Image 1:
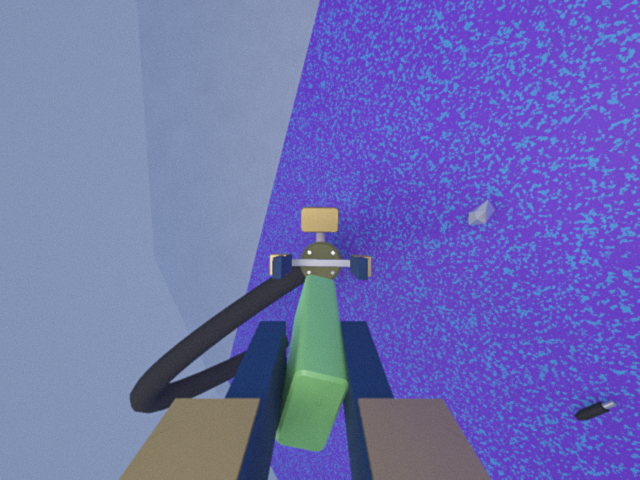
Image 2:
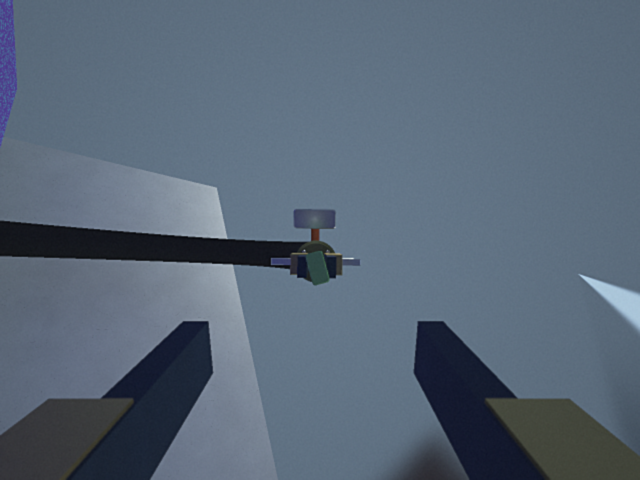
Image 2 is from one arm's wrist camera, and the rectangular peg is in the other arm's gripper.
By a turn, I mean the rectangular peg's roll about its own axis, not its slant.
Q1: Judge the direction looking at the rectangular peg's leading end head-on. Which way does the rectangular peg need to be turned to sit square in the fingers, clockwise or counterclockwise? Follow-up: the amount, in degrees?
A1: 16° clockwise
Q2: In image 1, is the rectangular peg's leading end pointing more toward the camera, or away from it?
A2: away
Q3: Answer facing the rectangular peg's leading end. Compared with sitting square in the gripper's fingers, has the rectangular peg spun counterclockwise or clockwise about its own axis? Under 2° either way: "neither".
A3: counterclockwise
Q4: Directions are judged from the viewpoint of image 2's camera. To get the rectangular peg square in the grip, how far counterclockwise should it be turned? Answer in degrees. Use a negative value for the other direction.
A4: -16
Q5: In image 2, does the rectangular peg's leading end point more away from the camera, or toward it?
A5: toward
